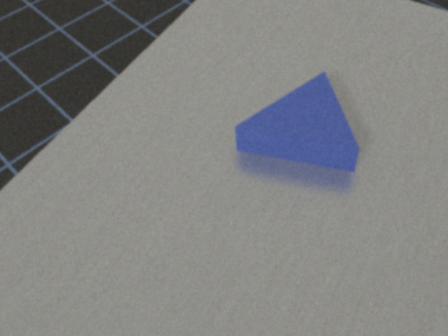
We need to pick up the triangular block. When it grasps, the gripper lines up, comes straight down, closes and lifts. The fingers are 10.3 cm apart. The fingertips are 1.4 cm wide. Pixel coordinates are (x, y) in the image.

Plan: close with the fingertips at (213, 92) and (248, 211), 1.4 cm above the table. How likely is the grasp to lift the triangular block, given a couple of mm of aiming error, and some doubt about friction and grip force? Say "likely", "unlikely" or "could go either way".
could go either way
